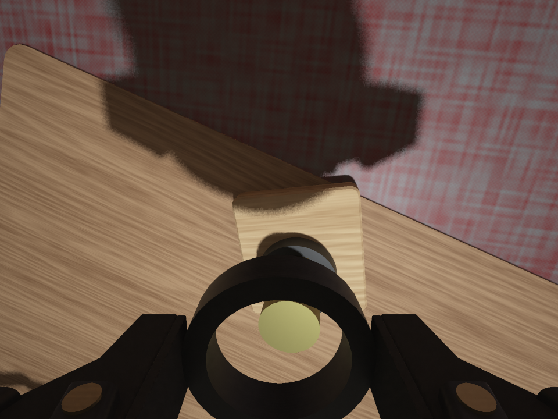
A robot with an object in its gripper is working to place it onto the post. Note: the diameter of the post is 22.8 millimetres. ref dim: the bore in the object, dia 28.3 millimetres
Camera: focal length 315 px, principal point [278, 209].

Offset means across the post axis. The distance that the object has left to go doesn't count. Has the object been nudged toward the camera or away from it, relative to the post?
Toward it
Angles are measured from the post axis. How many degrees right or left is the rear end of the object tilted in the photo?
7° right.
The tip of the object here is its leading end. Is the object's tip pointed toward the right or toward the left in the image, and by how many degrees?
Toward the left, 7°
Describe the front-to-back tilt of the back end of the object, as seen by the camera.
Leaning toward the camera
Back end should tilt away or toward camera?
away
